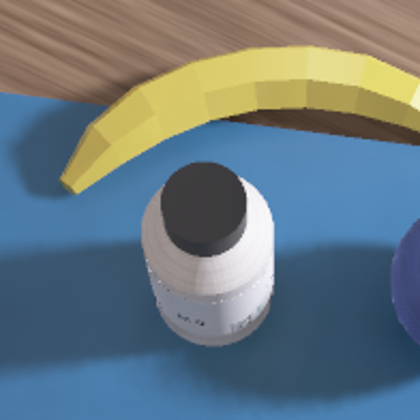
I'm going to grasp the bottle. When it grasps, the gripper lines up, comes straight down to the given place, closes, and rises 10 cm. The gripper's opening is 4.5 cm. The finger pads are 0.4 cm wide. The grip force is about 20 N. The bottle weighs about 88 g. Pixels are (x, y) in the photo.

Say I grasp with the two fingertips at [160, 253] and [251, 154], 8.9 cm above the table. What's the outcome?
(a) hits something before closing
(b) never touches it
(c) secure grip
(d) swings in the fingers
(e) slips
c
